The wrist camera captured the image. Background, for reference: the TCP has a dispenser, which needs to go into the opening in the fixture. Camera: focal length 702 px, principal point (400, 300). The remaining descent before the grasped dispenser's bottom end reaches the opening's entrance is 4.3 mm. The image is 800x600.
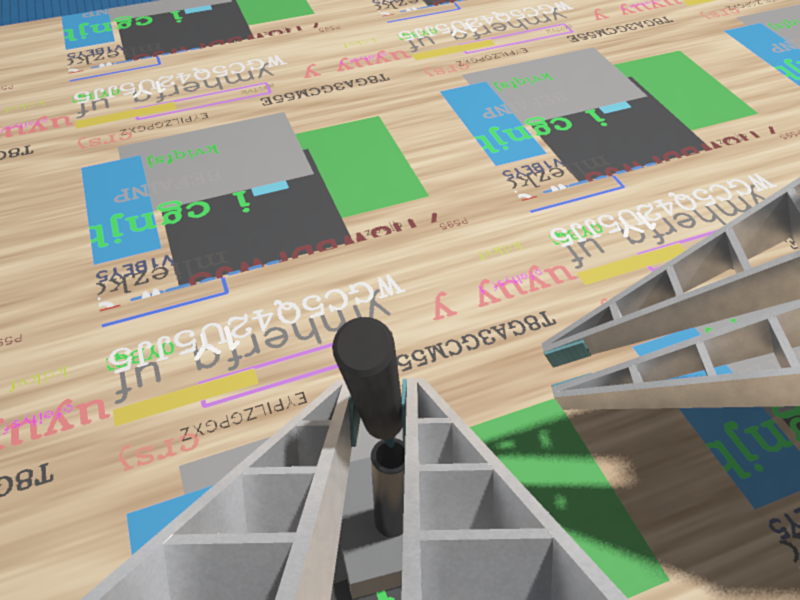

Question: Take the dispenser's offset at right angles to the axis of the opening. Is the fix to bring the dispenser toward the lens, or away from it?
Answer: Toward the lens, 1.3 mm.
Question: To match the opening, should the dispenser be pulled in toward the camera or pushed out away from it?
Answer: Pulled in
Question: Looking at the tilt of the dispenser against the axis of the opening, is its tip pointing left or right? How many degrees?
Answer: 2 deg right
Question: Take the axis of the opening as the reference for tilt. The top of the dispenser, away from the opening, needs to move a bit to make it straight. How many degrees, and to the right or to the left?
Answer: 2° to the right
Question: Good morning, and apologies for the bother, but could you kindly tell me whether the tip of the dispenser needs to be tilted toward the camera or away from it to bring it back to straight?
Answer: Toward
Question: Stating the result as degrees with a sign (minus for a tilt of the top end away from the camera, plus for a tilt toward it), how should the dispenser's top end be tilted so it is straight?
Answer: -21°
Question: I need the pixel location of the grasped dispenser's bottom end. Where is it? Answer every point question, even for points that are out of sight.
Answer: (391, 445)
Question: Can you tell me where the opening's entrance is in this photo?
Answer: (391, 455)
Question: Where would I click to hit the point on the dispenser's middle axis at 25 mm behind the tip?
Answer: (387, 432)
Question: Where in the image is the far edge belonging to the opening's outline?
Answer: (390, 441)
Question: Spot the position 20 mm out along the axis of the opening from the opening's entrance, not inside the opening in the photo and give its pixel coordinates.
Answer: (390, 423)
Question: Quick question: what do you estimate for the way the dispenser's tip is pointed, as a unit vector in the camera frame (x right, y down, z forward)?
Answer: [0.03, 0.34, 0.94]
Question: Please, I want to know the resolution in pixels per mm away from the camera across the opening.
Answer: 2.7
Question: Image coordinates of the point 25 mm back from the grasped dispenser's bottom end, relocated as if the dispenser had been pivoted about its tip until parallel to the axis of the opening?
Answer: (390, 403)
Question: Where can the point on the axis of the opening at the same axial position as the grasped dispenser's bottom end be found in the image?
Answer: (391, 448)
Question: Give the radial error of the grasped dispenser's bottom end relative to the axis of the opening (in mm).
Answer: 1.3
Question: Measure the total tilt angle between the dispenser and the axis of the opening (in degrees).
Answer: 21
